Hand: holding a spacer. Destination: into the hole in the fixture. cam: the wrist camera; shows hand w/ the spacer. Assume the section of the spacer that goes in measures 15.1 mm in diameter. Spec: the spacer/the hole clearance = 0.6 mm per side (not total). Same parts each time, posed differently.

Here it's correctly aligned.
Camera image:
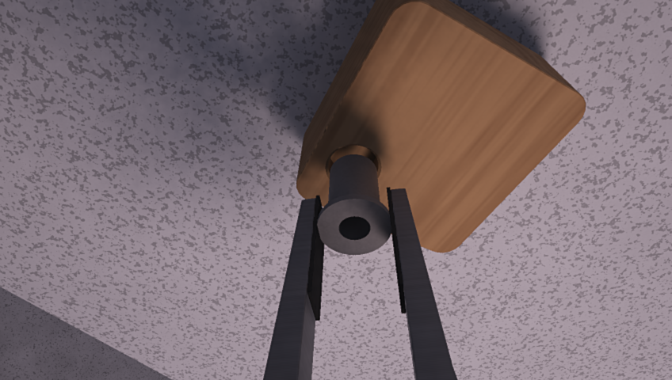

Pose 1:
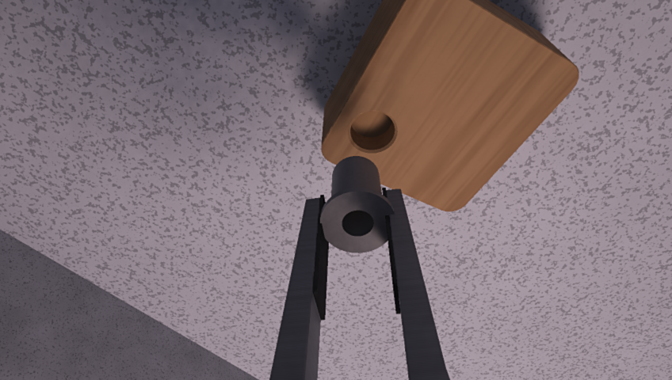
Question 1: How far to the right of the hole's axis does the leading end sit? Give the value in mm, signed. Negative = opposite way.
-6.8

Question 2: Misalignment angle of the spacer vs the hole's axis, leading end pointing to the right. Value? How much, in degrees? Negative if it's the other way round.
-1

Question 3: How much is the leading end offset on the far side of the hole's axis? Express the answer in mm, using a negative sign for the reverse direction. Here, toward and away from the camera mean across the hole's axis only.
0.6

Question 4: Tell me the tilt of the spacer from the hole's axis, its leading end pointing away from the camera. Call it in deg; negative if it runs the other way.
7

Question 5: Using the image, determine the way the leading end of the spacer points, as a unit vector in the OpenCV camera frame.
[0.01, -0.52, 0.85]

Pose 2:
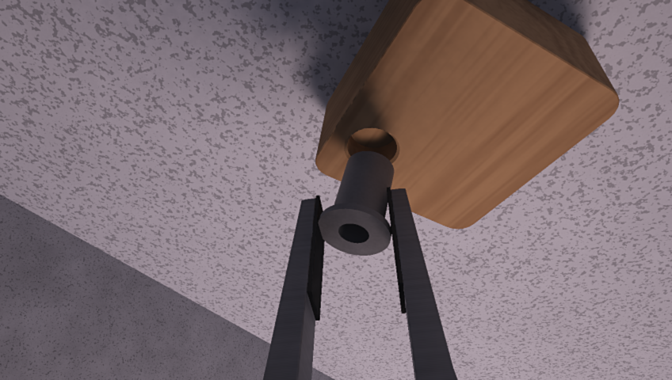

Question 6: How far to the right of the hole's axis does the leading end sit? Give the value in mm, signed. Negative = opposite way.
0.0

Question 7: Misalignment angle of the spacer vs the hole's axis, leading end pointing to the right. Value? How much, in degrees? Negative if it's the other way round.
7

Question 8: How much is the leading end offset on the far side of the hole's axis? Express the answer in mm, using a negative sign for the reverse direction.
0.1

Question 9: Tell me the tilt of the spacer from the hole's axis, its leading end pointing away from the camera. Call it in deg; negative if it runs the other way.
0

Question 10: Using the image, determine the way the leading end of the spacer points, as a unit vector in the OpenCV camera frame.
[0.22, -0.72, 0.66]

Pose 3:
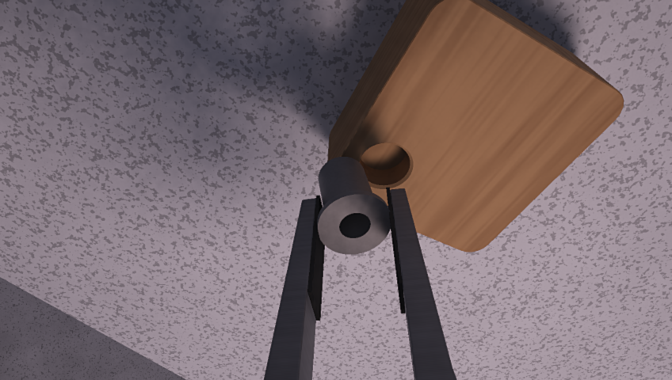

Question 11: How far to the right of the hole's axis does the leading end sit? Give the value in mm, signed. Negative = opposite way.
-14.0

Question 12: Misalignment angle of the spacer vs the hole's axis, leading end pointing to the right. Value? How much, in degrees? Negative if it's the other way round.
-9

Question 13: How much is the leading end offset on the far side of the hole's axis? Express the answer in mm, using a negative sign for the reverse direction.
1.4

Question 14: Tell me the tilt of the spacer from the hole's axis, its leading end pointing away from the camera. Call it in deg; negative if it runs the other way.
4

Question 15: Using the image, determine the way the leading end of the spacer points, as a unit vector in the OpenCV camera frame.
[-0.14, -0.54, 0.83]

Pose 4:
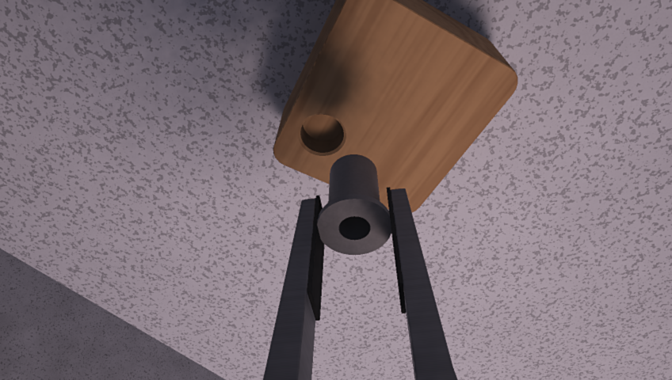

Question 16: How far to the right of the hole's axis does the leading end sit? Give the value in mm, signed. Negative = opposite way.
11.4

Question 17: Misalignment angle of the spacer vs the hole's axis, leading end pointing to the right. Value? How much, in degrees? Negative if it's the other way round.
0

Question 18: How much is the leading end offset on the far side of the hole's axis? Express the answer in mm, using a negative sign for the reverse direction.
-2.5

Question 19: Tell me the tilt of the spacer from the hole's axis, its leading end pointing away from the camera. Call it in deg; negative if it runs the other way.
0

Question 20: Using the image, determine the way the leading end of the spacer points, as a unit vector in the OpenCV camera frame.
[0.01, -0.61, 0.80]

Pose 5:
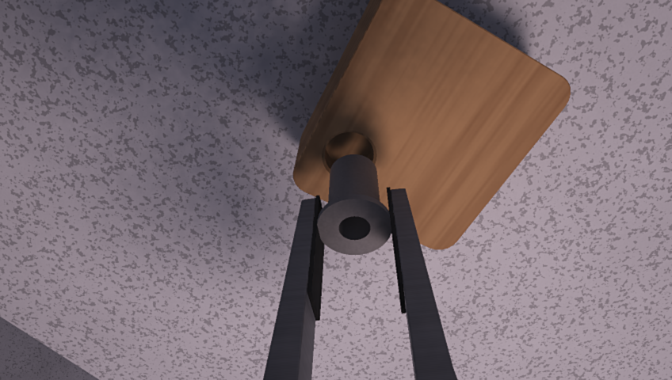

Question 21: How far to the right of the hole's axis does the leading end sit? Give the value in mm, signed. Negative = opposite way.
1.1

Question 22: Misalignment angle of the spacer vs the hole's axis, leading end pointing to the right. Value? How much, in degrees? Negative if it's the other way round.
1

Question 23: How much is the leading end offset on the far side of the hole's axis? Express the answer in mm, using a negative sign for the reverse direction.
2.8

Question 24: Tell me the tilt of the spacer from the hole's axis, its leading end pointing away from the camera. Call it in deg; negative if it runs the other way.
-8

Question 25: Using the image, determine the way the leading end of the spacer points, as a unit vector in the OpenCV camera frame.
[0.01, -0.61, 0.80]

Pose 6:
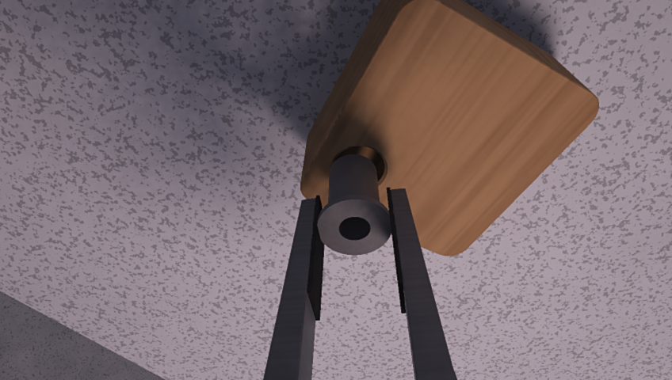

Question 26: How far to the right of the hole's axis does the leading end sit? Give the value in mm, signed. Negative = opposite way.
-1.9

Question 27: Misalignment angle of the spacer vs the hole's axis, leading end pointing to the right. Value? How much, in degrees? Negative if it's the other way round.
0

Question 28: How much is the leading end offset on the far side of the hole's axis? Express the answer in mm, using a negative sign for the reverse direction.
1.5

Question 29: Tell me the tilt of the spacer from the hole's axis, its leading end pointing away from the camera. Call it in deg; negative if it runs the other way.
0

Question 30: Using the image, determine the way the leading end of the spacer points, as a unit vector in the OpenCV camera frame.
[0.01, -0.61, 0.79]

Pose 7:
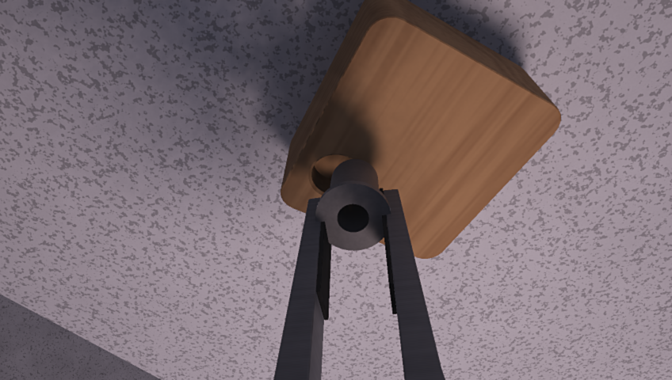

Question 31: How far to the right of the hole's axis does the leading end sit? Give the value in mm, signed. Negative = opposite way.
6.2

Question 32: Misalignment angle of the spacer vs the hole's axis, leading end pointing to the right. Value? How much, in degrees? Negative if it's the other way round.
2

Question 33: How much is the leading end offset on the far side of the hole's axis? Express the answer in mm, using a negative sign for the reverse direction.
-1.2

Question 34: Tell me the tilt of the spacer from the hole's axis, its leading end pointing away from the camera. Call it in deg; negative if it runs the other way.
12

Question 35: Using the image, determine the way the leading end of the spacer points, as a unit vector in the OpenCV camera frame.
[0.05, -0.42, 0.91]
